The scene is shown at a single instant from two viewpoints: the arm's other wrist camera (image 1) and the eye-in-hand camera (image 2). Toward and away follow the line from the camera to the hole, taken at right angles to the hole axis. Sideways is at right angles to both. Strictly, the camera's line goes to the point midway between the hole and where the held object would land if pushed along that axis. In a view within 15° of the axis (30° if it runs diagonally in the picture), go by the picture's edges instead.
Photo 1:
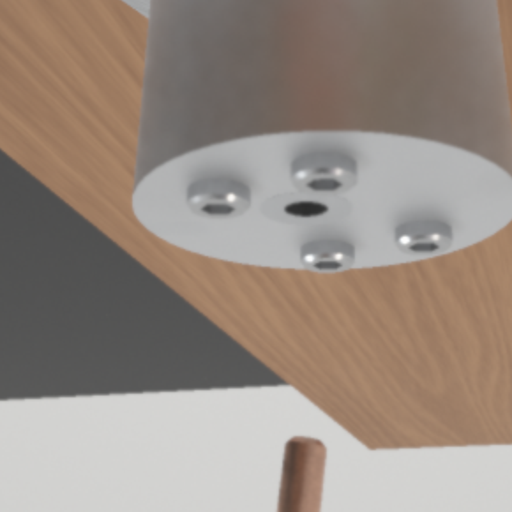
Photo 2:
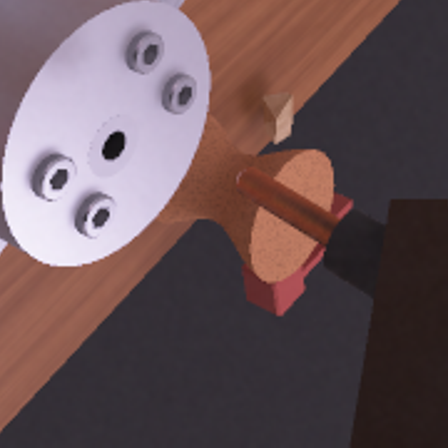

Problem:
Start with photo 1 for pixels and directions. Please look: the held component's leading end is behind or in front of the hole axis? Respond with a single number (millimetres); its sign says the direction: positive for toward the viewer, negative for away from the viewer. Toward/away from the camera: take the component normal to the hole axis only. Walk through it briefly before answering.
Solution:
Photo 1: tip at (306, 439), hole at (306, 208)
Photo 2: tip at (243, 177), hole at (113, 145)
Let g be the gap along the axis, d the offset away from photo 1's camera, and s the offset to the right in photo 1
s ≈ 0.0 mm
In photo 1 it looks 21.4 mm out along the axis: 0.94 g + 0.35 d = 21.4
In photo 2 it looks -3.1 mm across the axis (down is positive): -0.71 d - 0.7 s = -3.1
Solving: g = 21.1 mm, d = 4.4 mm
Answer: -4.4
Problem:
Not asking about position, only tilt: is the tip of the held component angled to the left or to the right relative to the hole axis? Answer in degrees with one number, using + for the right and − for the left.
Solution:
+7
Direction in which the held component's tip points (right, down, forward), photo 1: [0.12, -0.83, 0.55]
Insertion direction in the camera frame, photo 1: [0.00, -0.85, 0.53]
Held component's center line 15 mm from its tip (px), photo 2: (325, 228)
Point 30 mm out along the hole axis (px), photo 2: (271, 216)
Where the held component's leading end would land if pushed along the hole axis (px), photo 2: (136, 131)
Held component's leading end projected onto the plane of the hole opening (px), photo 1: (305, 223)
